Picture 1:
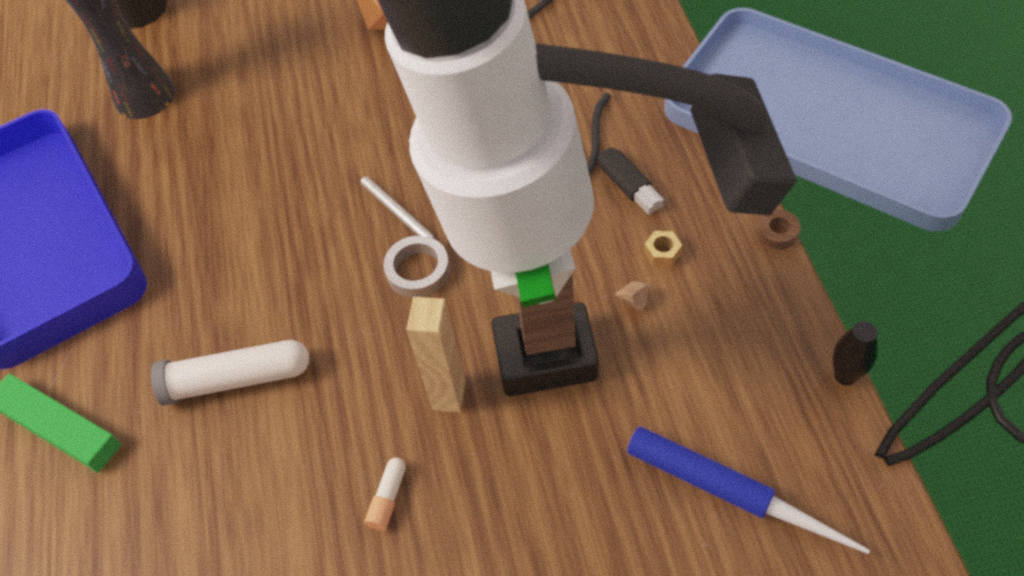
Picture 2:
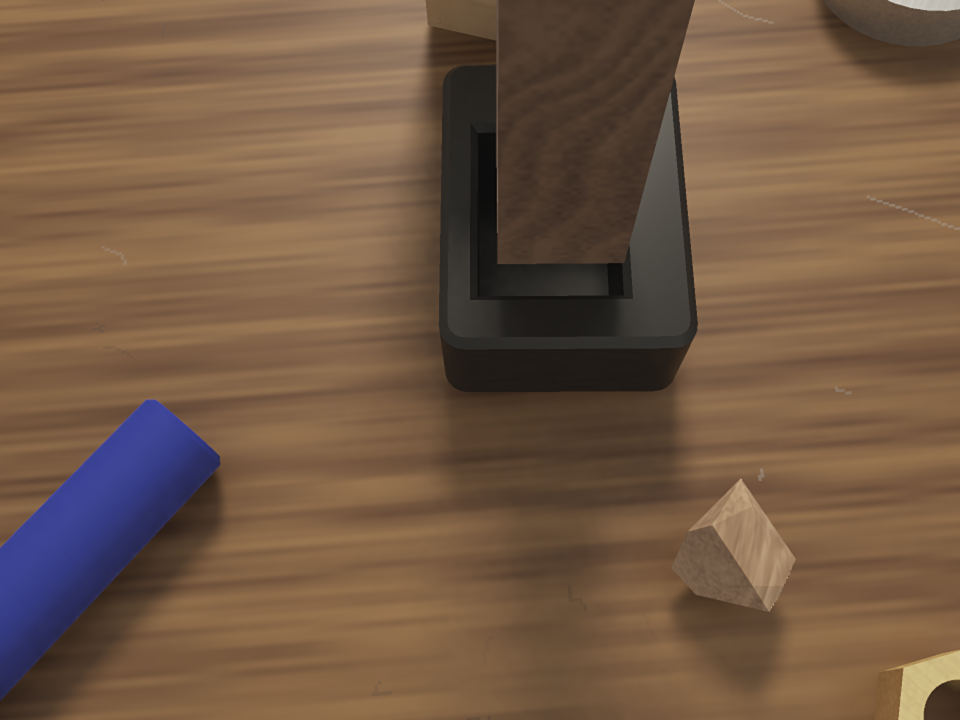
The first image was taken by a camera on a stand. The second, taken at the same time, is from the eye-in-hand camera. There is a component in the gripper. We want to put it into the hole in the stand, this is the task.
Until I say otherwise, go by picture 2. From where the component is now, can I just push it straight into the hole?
Yes. It's lined up and straight, so push it straight in.
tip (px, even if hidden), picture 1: [547, 336]
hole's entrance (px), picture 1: [549, 341]
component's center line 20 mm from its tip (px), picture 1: [546, 317]
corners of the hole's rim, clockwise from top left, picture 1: [518, 329], [573, 319], [581, 355], [525, 365]
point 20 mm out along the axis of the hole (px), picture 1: [548, 323]
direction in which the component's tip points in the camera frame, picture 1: [0.07, 0.54, 0.84]
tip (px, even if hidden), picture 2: [557, 190]
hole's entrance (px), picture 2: [548, 207]
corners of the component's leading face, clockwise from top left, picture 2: [501, 123], [609, 122], [617, 260], [502, 261]
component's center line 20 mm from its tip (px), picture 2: [566, 116]
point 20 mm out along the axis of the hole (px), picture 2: [555, 138]
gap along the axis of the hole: 4.5 mm
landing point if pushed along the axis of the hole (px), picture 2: [556, 204]
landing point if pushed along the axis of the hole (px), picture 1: [548, 340]

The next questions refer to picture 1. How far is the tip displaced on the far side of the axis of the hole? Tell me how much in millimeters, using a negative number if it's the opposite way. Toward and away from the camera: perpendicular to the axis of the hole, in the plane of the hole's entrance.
+1.2

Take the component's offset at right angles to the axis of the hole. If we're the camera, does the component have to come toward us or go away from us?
toward us
